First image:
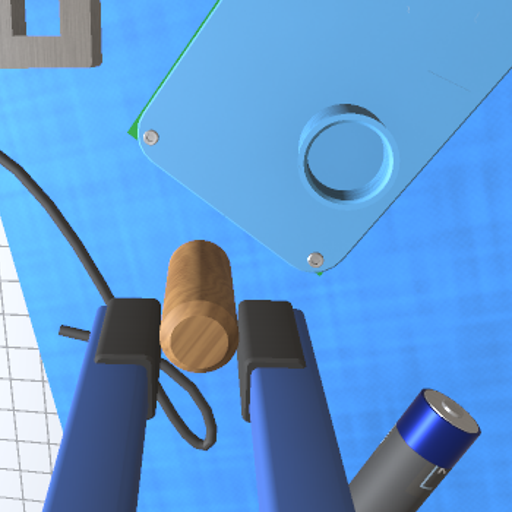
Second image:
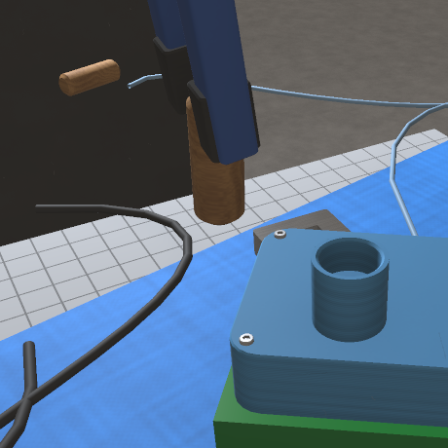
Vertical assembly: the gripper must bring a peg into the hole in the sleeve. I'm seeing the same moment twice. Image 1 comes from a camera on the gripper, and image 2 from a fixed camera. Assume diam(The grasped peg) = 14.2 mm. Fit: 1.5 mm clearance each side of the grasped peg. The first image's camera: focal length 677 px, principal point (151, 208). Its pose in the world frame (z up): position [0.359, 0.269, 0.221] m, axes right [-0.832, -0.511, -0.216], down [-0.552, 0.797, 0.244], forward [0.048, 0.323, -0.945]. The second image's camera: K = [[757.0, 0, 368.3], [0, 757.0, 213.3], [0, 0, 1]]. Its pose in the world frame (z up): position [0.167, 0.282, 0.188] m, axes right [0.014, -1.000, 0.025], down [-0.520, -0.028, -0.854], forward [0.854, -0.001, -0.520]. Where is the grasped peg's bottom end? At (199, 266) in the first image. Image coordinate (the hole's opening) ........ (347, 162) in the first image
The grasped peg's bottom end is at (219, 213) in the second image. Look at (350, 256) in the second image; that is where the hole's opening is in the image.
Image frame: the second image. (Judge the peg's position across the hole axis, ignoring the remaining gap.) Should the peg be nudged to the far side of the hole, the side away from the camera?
No
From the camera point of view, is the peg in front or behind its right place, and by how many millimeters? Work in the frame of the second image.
Behind, 18.6 mm
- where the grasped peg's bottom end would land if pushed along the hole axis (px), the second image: (221, 225)
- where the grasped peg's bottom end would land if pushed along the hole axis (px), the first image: (202, 261)
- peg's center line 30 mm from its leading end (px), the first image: (199, 321)
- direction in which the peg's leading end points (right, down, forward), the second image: [-0.09, 0.77, 0.63]
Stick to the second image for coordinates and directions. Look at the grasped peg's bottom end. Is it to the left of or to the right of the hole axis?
left
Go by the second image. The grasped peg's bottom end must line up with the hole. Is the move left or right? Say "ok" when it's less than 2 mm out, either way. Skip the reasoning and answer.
right
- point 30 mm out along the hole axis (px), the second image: (351, 157)
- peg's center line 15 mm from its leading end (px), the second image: (217, 171)
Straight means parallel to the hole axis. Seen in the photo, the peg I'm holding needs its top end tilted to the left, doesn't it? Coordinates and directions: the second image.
Yes
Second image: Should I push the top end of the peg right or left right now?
Left
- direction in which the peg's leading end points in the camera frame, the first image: [0.07, -0.26, 0.96]
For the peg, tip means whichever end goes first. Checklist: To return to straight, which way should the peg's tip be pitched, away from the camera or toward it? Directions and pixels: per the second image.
The tip should be pitched 8° toward the camera.
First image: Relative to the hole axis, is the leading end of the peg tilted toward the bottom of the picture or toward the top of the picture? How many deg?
up, 1°
